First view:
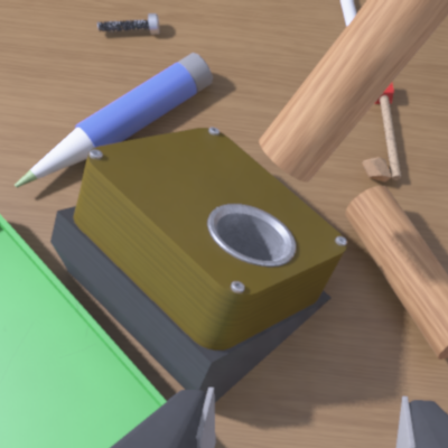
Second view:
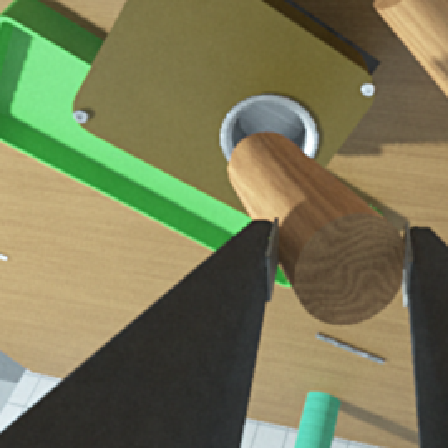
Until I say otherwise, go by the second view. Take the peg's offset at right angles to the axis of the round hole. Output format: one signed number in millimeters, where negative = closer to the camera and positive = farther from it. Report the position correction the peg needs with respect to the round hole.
4.8

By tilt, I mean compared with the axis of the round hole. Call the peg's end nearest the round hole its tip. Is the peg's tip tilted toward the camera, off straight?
No.

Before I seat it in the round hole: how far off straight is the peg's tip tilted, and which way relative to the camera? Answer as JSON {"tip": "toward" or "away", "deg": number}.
{"tip": "away", "deg": 12}

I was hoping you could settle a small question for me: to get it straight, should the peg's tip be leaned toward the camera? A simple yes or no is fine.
Yes

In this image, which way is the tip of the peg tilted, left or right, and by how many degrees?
Left, 14 degrees

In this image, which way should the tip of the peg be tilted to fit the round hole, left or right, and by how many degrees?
Right, 14 degrees
